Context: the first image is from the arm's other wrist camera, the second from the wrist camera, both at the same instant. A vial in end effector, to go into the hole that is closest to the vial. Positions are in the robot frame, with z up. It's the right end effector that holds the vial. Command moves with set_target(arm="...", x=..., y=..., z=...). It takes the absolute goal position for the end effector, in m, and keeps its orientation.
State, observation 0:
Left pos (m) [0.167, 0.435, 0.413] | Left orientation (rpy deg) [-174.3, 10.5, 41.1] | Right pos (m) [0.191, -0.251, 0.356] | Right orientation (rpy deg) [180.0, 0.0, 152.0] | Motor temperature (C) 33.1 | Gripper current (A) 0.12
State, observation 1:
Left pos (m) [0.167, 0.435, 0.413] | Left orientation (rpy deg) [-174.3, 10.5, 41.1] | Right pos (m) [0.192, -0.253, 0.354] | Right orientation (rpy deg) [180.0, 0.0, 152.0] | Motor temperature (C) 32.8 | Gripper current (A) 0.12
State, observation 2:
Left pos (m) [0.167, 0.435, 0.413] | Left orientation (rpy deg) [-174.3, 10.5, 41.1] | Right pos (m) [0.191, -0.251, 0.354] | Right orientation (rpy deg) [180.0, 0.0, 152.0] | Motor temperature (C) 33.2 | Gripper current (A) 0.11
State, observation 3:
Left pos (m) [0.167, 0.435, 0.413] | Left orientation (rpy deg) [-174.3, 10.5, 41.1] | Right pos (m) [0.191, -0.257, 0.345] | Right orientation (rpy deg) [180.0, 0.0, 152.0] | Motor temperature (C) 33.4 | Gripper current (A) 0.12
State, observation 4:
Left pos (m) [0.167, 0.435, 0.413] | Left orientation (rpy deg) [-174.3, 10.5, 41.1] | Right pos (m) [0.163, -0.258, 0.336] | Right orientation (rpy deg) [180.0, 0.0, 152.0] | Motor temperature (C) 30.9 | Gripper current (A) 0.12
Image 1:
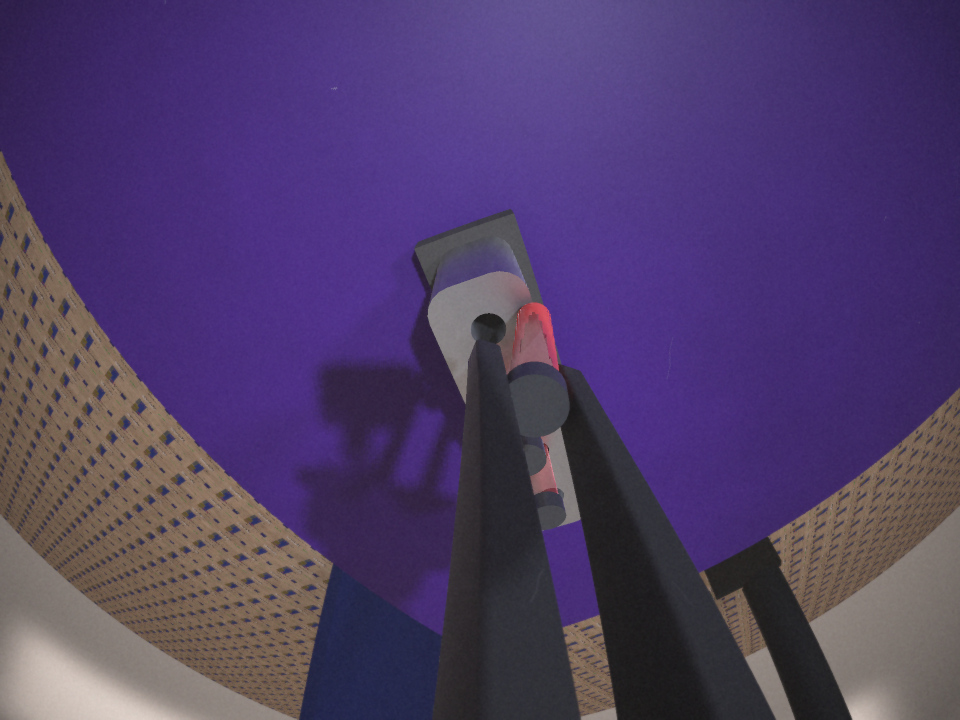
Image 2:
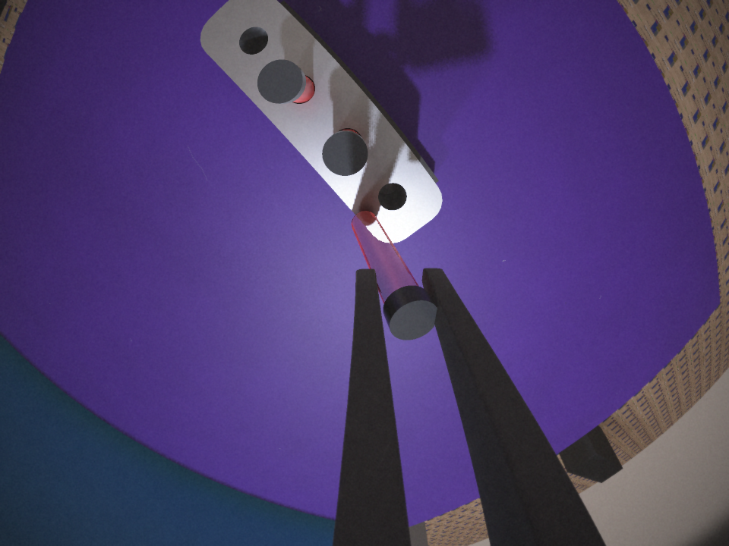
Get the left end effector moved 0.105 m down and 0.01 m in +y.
set_target(arm="left", x=0.167, y=0.445, z=0.308)

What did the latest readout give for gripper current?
0.12 A

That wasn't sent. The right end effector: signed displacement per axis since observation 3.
[-0.028, -0.001, -0.009]
